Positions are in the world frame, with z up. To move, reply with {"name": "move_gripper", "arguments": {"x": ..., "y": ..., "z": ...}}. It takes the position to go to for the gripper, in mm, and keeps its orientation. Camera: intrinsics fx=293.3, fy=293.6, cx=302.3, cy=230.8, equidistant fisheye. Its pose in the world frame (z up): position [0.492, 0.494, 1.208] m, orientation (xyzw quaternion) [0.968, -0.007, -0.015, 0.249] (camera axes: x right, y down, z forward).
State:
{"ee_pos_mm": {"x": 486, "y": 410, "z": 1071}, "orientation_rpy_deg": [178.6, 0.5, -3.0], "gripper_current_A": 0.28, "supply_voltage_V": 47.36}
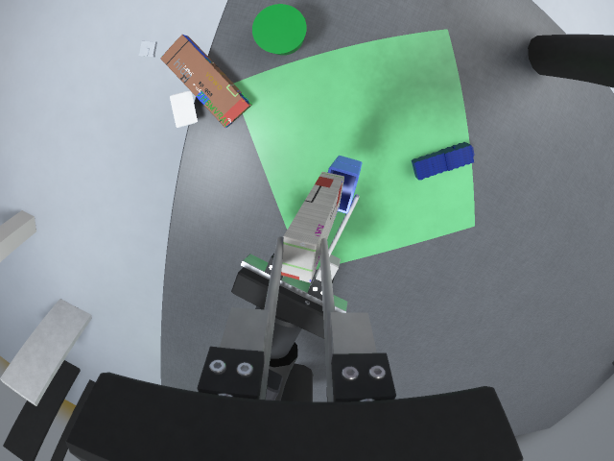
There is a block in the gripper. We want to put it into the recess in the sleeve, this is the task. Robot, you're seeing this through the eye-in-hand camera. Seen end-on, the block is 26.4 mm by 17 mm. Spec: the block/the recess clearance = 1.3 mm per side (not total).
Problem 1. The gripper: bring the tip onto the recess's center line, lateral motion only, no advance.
{"name": "move_gripper", "arguments": {"x": 491, "y": 408, "z": 1072}}

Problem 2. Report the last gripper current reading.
0.28 A
